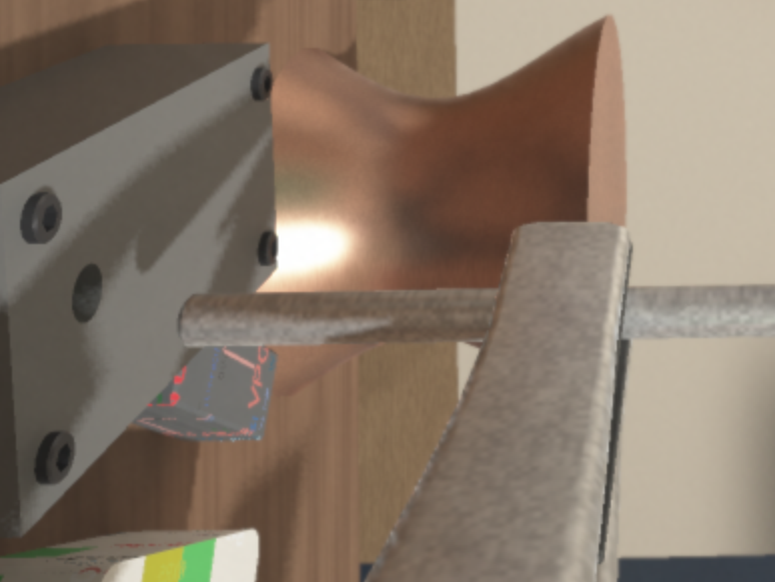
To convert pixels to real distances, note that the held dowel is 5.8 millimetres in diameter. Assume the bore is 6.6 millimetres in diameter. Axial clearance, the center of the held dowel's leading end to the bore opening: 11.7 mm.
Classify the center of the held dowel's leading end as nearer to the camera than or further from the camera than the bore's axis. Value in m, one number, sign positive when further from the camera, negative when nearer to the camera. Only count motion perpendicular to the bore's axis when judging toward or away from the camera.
0.000
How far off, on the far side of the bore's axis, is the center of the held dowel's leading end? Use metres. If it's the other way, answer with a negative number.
0.000
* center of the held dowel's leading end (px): [185, 320]
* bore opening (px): [87, 293]
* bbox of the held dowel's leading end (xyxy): [177, 300, 193, 339]
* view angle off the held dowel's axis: 67°
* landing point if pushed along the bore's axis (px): [81, 321]
